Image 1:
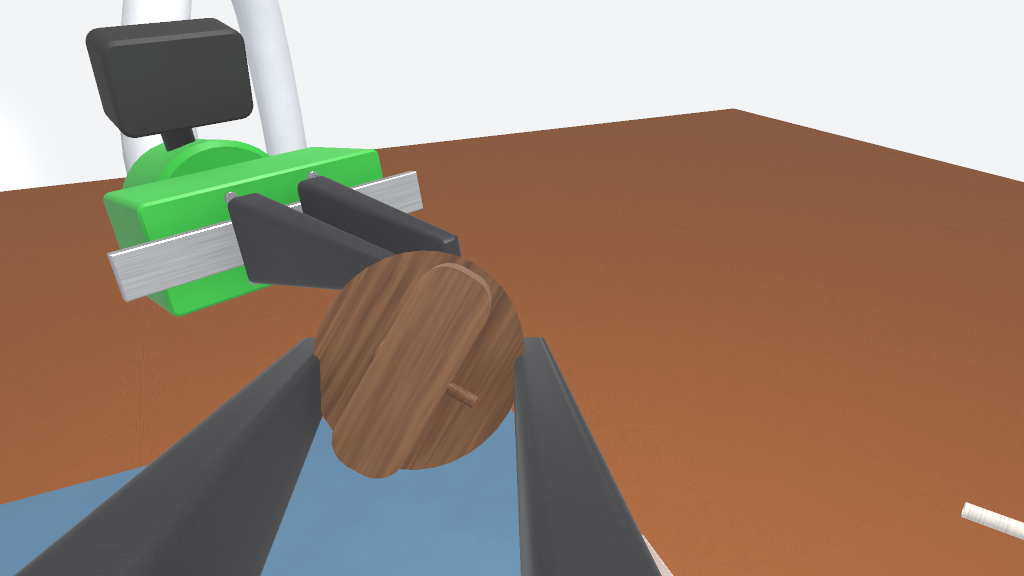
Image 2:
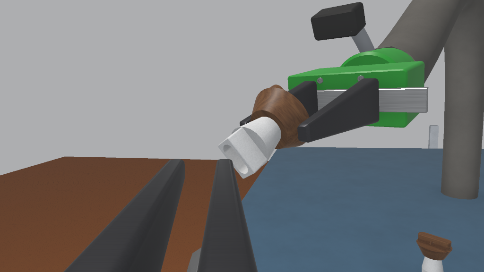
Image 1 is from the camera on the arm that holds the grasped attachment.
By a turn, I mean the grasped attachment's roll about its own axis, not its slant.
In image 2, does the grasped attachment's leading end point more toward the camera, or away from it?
Toward
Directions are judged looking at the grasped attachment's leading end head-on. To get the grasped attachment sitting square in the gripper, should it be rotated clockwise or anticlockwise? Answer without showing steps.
Clockwise
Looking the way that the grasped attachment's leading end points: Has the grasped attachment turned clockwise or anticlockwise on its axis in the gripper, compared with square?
Clockwise
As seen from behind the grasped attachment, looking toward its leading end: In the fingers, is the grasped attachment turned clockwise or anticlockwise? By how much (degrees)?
Clockwise, 30°
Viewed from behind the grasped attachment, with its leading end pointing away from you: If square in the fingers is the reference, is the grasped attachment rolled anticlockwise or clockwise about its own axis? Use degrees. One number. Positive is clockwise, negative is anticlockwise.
30
